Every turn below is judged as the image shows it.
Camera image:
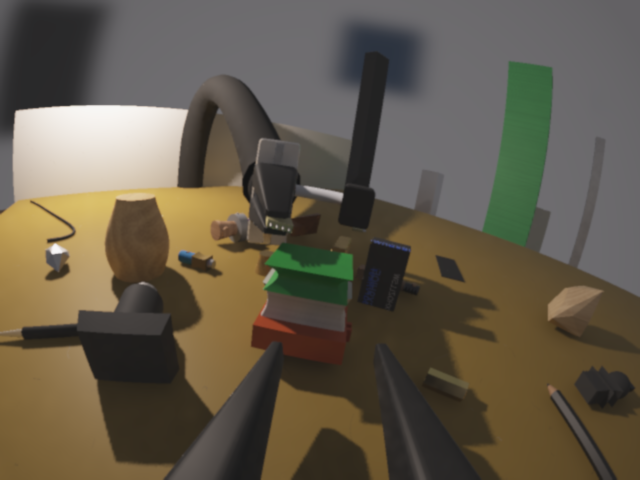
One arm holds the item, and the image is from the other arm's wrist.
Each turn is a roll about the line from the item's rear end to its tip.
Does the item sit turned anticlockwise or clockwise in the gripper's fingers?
clockwise
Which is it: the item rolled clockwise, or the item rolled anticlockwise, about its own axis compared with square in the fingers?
clockwise
